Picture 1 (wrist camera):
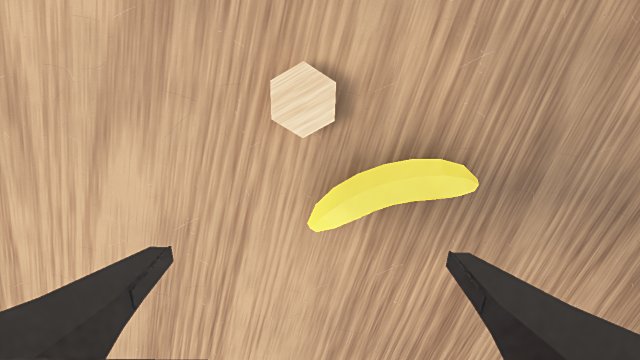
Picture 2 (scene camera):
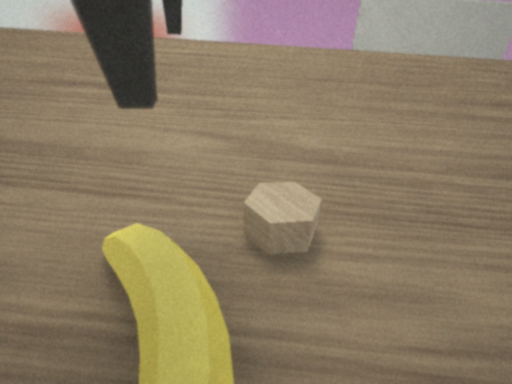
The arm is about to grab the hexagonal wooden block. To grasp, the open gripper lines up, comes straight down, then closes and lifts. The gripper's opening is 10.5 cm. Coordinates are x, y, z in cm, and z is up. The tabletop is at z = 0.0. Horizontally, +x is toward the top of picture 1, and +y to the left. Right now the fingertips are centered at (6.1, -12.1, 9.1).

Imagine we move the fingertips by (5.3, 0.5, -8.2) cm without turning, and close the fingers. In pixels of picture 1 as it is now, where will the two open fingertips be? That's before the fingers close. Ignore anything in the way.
(214, 96) and (392, 101)

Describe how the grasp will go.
It's held firmly, and lifts cleanly.

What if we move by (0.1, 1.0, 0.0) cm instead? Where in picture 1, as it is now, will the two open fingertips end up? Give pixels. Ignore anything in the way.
(146, 252) and (421, 257)

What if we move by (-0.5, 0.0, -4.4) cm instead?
(213, 213) and (409, 217)

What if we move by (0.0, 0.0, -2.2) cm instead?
(195, 225) and (426, 230)

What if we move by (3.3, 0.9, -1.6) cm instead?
(153, 158) and (419, 164)

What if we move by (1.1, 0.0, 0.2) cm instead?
(164, 230) and (454, 236)

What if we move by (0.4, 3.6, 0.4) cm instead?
(66, 251) and (356, 256)

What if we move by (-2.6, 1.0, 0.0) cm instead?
(158, 309) and (413, 312)
